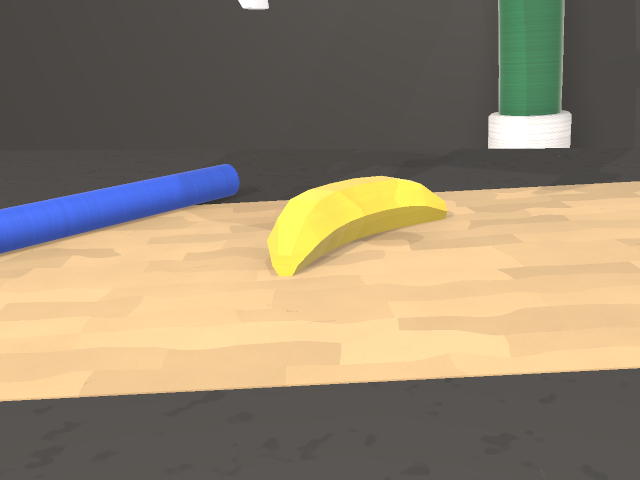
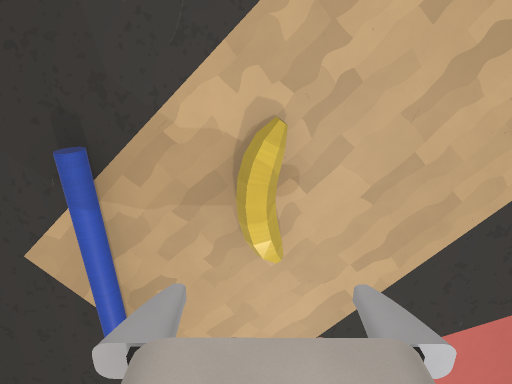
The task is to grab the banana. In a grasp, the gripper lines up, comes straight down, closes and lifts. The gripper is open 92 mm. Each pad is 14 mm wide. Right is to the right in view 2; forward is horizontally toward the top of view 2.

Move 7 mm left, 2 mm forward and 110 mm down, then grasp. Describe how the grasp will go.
It's held firmly, and lifts cleanly.

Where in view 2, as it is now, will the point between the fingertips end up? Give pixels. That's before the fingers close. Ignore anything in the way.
(255, 207)

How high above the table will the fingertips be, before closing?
8 mm

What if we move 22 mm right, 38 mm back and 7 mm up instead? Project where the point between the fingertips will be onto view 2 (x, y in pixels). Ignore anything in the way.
(308, 354)

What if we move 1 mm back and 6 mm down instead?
(269, 288)

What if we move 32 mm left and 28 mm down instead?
(216, 264)

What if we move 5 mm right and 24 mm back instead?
(278, 327)
